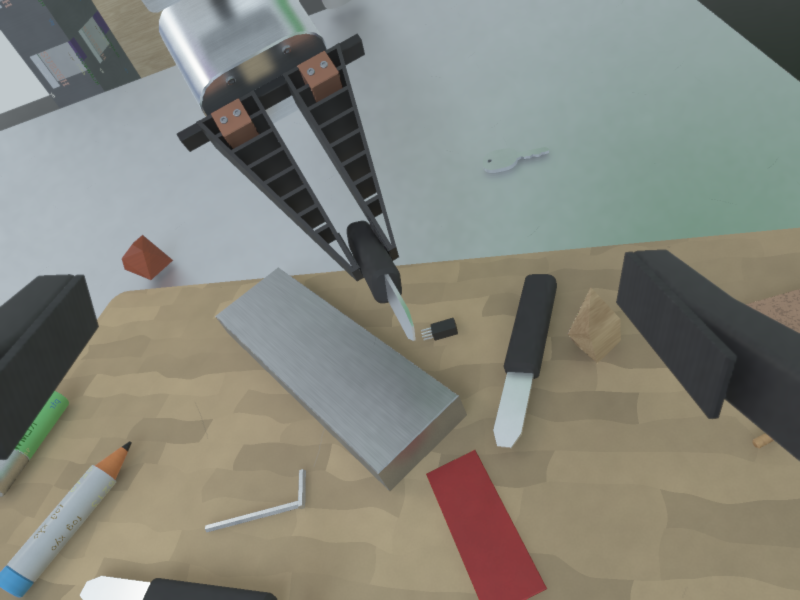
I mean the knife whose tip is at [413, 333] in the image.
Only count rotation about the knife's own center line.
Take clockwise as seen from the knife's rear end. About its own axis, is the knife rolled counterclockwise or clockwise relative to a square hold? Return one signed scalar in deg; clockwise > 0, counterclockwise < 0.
-18
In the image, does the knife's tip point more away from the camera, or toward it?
toward
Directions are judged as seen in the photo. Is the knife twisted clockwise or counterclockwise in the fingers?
clockwise
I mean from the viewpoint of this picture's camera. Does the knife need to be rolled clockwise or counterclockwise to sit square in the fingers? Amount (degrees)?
counterclockwise, 18 degrees
